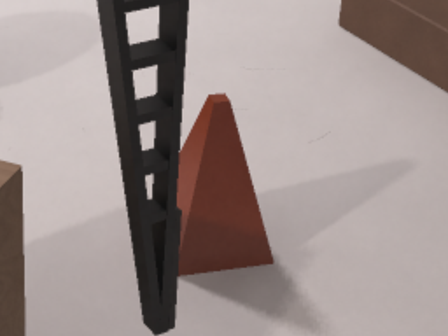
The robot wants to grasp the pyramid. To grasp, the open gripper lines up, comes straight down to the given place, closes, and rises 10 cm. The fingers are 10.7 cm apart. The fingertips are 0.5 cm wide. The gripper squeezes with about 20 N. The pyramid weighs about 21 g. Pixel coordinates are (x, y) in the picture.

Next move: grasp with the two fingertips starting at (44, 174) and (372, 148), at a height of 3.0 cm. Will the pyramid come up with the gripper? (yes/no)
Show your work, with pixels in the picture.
Way in: clear.
The fingers overlap it by 2.3 cm from their tips.
Width at the pads: 1.6 cm
Once gripped, the pads press on it about 15° from head-on.
Weight: about 21 g
Center of mass: (211, 201), 0.0 cm horizontally from the middle of where it's gripped
The pads can hold that.
Answer: yes
